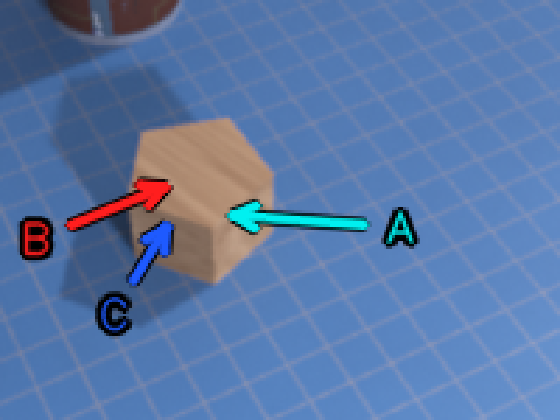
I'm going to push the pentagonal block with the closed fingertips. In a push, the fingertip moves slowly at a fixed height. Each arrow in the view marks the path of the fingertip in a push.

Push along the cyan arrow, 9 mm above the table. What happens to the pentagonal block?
It slides along with almost no turn.
